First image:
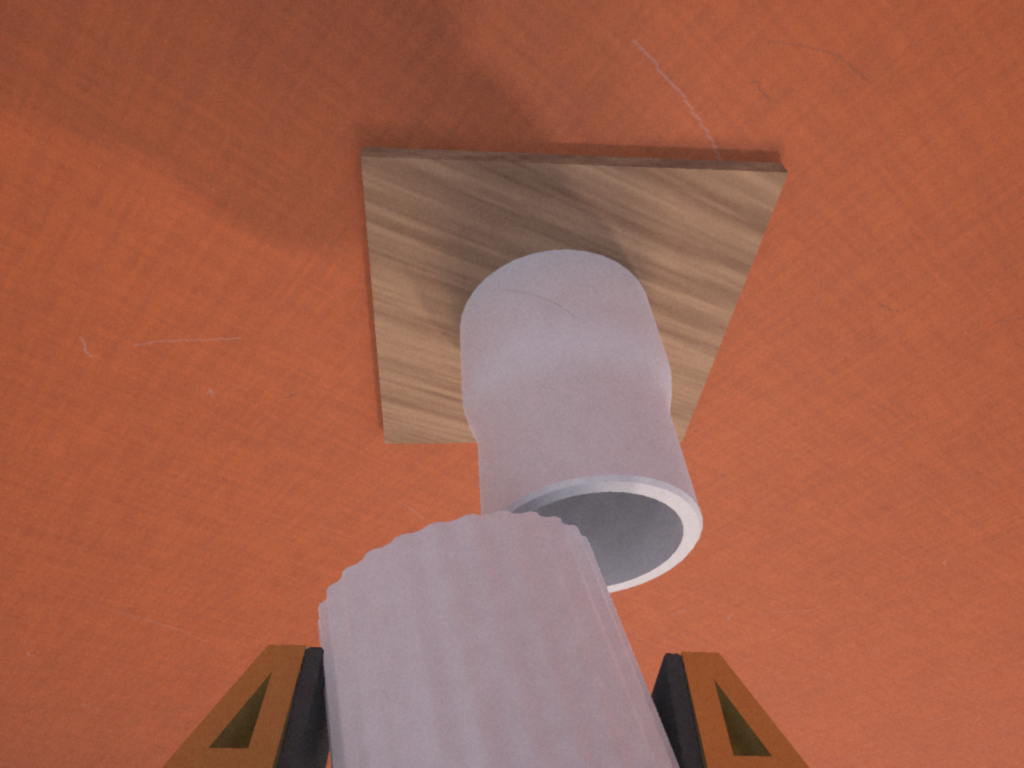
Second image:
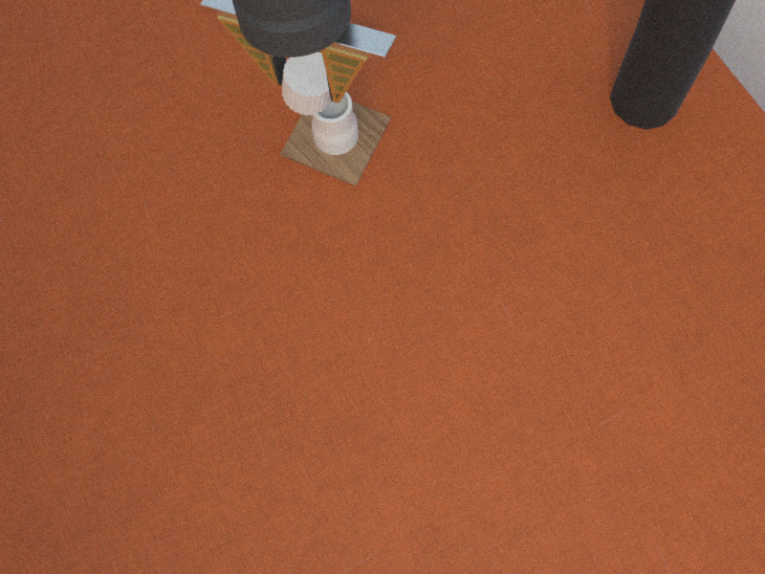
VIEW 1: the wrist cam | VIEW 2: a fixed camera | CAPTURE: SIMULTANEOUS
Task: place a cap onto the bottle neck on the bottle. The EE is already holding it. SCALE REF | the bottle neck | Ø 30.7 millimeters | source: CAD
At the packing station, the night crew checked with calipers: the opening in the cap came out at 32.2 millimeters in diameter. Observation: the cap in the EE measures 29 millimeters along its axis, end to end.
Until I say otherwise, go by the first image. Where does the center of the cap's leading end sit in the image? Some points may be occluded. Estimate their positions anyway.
(460, 593)
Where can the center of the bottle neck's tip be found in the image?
(593, 545)
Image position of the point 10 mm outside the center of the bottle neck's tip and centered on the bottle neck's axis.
(605, 613)
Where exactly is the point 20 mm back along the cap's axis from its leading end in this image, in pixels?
(499, 753)
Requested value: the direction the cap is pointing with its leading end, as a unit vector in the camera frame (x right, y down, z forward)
[-0.27, -0.70, 0.66]
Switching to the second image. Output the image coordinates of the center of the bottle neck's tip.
(331, 103)
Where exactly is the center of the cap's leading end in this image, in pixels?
(306, 92)
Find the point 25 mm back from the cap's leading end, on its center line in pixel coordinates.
(309, 75)
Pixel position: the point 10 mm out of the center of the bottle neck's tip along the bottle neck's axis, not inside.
(330, 96)
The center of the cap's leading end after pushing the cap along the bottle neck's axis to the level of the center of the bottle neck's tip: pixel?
(307, 96)
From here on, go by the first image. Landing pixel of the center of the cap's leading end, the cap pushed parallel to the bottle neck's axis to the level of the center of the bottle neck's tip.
(459, 554)
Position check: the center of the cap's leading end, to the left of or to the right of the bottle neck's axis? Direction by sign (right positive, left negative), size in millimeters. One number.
-18
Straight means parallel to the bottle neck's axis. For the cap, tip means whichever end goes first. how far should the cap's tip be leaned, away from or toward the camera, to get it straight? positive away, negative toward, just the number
+2°
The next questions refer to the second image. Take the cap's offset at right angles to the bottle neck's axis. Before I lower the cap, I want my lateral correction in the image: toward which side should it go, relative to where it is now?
The right.
